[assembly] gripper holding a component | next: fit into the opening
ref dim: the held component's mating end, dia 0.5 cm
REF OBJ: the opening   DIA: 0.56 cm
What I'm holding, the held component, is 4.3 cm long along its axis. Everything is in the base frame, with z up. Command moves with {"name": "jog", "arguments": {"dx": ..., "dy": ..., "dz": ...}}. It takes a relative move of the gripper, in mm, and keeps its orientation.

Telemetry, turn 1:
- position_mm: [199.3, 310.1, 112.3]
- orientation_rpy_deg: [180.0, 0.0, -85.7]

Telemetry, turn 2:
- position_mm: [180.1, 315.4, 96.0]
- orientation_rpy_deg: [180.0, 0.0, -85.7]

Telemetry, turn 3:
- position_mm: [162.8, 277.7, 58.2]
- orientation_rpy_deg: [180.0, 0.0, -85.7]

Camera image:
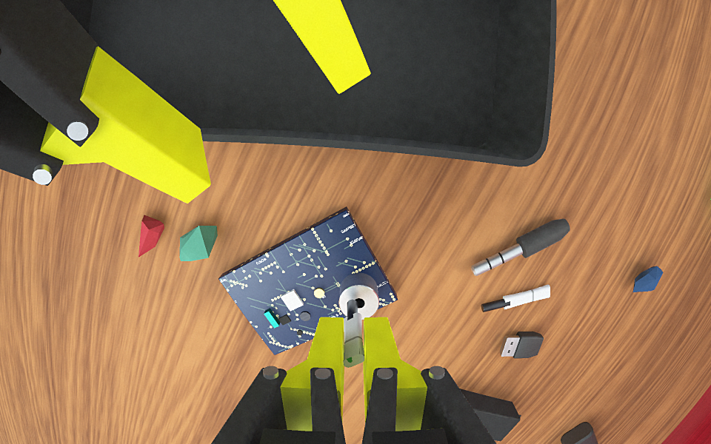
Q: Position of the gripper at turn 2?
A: [180.1, 315.4, 96.0]
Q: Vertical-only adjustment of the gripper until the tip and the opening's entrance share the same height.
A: {"name": "jog", "arguments": {"dx": 0.0, "dy": 0.0, "dz": -4.2}}
